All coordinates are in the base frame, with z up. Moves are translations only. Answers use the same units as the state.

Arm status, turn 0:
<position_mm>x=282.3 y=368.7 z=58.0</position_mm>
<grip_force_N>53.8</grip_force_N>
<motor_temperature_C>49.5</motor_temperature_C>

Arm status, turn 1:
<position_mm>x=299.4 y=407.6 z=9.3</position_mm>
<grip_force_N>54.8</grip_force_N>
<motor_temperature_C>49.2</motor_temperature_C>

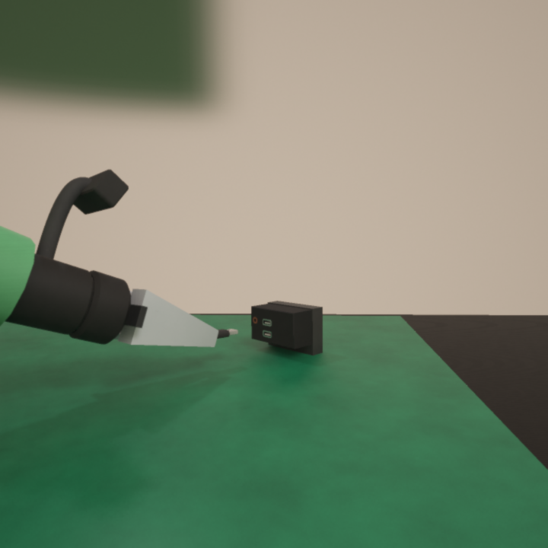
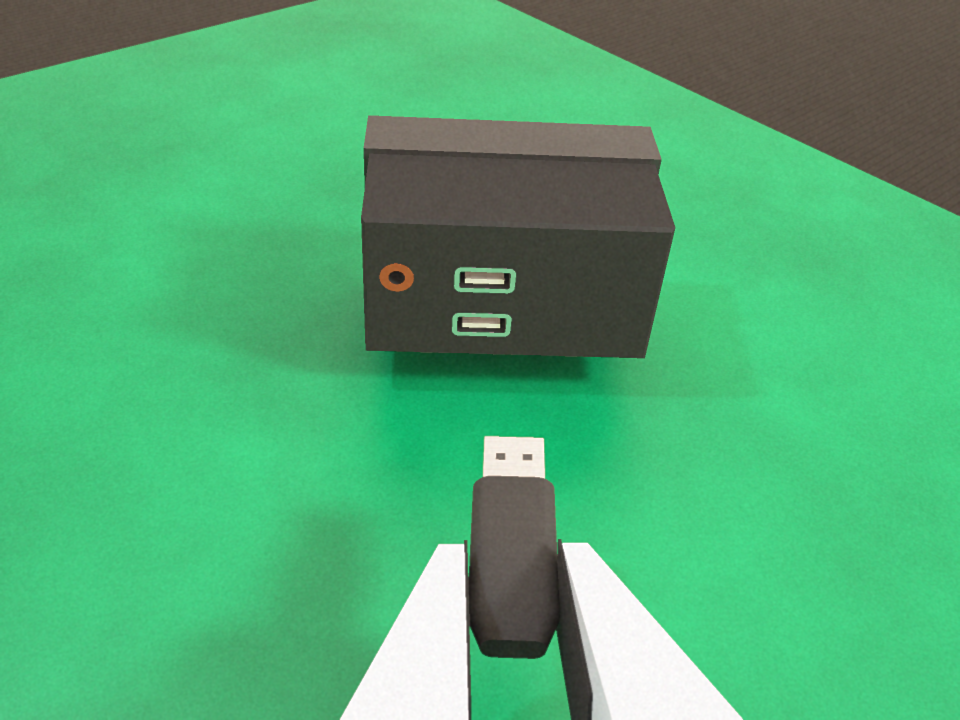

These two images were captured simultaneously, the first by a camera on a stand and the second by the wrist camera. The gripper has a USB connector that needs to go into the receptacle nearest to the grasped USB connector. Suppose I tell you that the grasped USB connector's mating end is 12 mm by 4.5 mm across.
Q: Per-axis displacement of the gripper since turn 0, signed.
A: x=17.1 y=38.9 z=-48.7

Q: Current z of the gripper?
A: 9.3 mm
